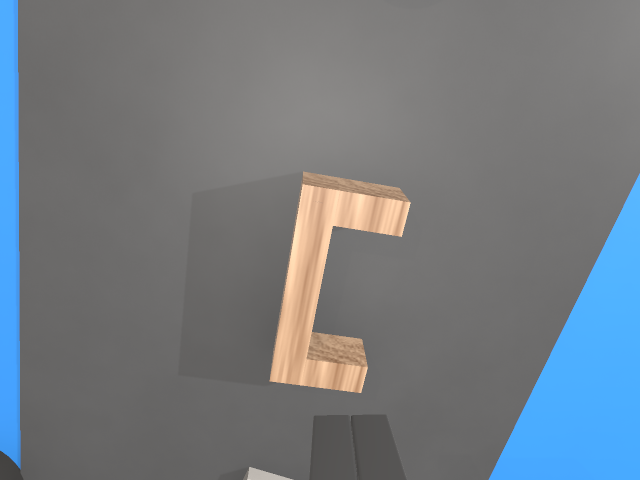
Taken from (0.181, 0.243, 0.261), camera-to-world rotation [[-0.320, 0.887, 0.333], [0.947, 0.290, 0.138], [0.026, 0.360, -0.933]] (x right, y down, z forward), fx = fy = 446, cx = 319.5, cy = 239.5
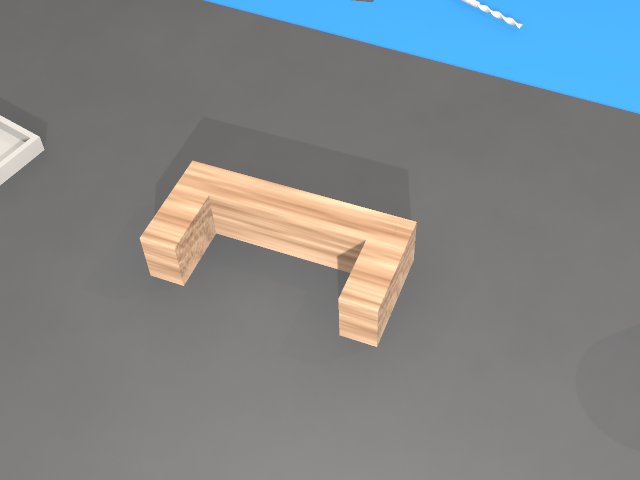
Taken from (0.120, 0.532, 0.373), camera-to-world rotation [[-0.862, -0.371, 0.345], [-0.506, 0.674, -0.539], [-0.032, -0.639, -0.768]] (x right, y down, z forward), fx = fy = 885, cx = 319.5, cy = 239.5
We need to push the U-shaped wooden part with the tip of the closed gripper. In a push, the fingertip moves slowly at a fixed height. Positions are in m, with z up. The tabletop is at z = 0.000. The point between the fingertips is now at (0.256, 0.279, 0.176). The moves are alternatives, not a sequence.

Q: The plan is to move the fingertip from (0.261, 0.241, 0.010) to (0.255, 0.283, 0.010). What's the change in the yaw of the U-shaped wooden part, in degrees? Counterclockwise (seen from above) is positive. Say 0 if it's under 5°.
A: -22

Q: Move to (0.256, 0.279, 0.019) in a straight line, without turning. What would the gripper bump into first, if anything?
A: The U-shaped wooden part

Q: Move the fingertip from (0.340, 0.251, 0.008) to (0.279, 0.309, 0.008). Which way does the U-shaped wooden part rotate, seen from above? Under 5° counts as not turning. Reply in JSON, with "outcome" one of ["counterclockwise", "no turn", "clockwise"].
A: {"outcome": "counterclockwise"}

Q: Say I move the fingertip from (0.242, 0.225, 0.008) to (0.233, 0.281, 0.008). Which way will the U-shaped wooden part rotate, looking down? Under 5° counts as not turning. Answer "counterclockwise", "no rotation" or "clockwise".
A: clockwise

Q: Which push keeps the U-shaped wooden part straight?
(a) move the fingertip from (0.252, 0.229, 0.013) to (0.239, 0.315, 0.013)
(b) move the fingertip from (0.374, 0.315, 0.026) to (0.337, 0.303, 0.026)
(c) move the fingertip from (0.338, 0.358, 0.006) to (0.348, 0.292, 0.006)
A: (b)

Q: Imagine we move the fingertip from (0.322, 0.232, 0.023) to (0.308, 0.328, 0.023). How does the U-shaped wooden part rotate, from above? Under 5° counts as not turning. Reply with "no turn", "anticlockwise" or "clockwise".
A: anticlockwise

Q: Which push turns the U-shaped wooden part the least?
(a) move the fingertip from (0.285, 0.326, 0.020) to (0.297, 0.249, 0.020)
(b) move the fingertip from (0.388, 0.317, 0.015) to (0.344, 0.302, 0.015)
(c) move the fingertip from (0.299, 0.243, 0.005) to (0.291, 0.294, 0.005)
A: (b)

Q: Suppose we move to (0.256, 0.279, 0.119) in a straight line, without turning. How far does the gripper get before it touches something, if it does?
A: All the way
